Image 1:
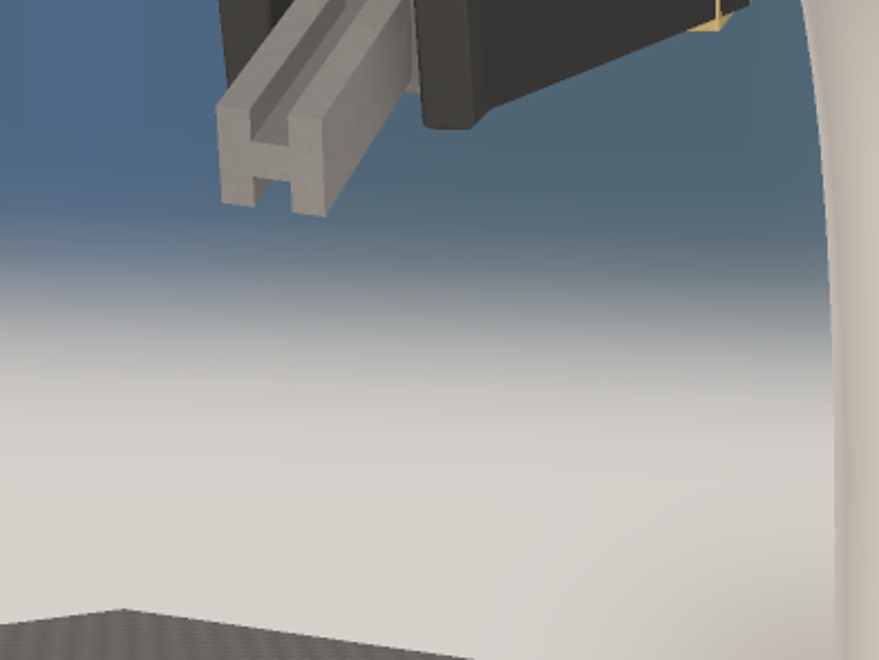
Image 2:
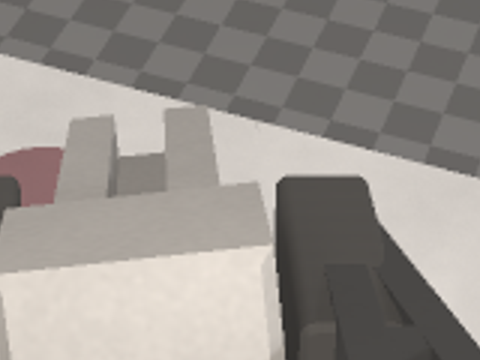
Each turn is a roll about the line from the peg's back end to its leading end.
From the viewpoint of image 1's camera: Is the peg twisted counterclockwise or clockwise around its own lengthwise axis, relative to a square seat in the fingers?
Clockwise
